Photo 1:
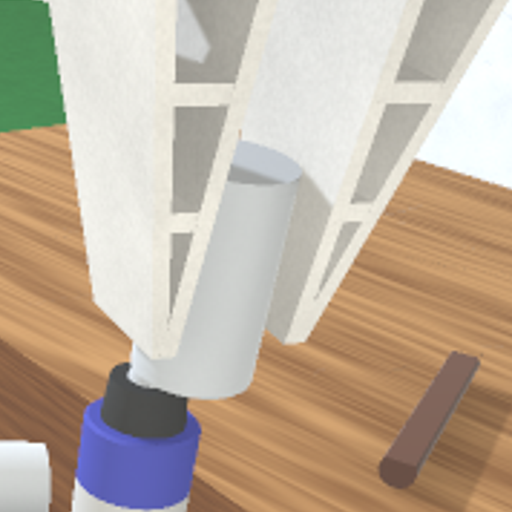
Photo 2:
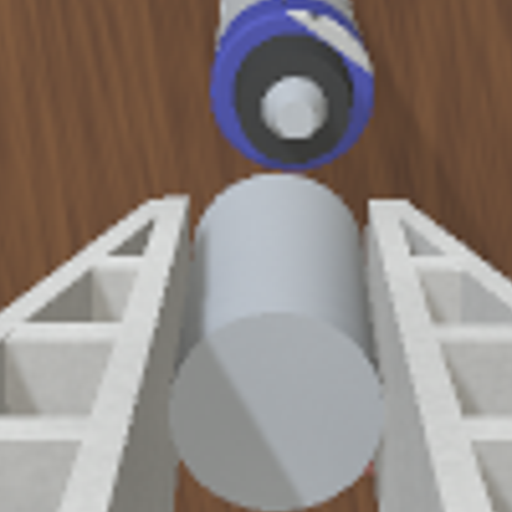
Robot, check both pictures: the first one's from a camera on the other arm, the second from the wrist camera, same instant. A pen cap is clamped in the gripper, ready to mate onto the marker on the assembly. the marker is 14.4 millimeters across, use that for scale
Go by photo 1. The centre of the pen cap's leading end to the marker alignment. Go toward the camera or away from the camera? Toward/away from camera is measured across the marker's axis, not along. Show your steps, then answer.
Photo 1: leading end at (190, 369), marker at (154, 350)
Photo 2: leading end at (277, 253), marker at (295, 120)
Let g be the gap along the axis, d the offset away from photo 1's camera, and s the offset to the right in photo 1
s ≈ 6.1 mm
In photo 1 it looks -1.9 mm out along the axis: 0.92 g + 0.39 d - 0.01 s = -1.9
In photo 2 it looks 14.0 mm out along the axis: 0.27 g - 0.74 d + 0.62 s = 14.0
Solving: g = 3.3 mm, d = -12.6 mm
Answer: Away
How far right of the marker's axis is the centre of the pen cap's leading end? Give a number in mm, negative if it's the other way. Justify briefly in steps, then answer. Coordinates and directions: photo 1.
Leading end at (190, 369), marker at (154, 350)
Gap along the axis ≈ 3.3 mm
Pushed straight on, it lands at (187, 389)
Its miss has a component of 39.3 px right
Scale that way ≈ 6.43 px/mm
Offset = 39.3 / 6.43 = 6.1 mm
Answer: 6.1
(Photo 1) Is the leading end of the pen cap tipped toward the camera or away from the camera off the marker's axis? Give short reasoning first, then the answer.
If it were straight, the pen cap would be seen about 67° from end-on
It's seen about 63° from end-on
Its back end leans 67 - 63 = 4° toward the camera, so its leading end points away from the camera
Answer: Away
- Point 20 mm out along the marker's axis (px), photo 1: (173, 229)
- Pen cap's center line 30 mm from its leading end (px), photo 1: (231, 173)
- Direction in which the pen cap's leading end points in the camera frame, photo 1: [-0.13, 0.80, 0.58]
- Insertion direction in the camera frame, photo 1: [-0.12, 0.84, 0.53]
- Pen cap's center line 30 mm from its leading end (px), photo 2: (276, 400)
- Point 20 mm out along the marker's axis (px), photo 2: (301, 176)
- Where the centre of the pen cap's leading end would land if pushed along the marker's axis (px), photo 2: (277, 242)
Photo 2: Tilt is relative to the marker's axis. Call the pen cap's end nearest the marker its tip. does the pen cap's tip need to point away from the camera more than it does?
yes
